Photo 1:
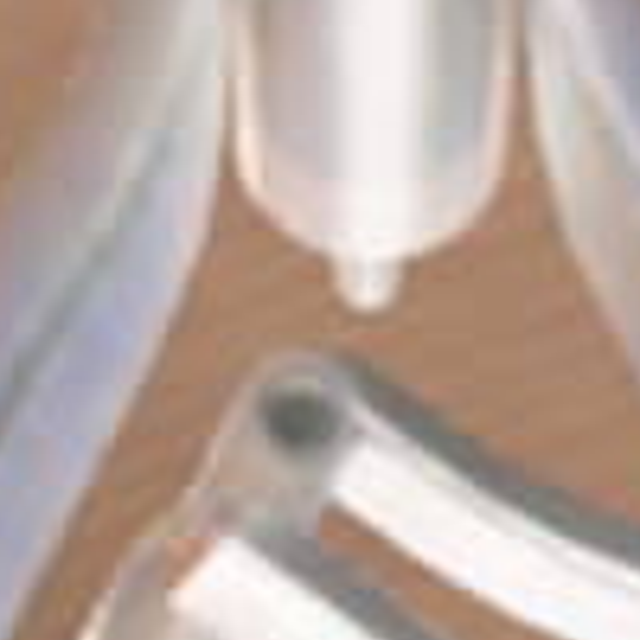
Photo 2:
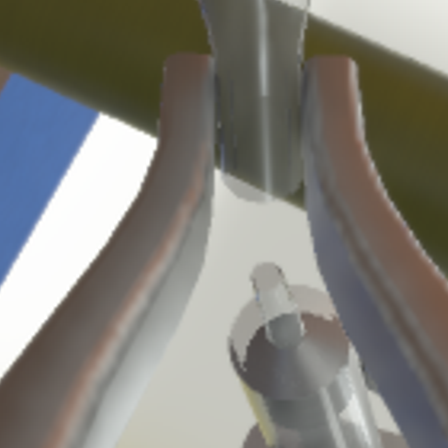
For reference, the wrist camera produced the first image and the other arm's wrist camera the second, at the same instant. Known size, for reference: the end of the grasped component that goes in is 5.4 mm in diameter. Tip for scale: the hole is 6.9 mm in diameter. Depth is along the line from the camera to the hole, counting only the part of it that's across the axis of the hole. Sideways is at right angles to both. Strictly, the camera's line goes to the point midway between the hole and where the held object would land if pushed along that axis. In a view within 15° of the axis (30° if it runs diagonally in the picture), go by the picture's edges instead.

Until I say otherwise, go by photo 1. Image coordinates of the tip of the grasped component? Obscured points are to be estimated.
(368, 280)
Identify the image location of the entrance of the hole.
(302, 407)
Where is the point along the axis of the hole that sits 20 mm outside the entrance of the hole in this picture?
(368, 278)
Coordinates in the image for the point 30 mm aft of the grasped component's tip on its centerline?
(372, 54)
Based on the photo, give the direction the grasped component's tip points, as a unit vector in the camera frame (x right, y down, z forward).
[0.00, 0.63, 0.78]
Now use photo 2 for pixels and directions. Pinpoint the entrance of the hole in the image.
(262, 172)
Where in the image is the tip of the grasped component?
(266, 276)
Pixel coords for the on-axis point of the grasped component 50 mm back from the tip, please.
(318, 424)
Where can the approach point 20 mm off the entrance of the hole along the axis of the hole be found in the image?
(266, 277)
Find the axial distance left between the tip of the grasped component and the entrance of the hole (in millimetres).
20 mm
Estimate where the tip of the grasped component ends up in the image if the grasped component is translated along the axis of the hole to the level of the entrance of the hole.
(262, 172)
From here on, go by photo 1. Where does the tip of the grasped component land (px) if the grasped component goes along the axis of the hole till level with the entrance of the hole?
(303, 407)
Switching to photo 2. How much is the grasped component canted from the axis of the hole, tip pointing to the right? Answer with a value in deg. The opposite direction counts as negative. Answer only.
-8
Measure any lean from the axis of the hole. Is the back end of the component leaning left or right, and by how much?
Right, 8°
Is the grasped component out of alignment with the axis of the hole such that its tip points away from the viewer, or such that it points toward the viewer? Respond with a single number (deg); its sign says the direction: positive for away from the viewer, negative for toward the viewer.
-12
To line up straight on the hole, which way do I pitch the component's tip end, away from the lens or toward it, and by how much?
Away from the lens, 12°
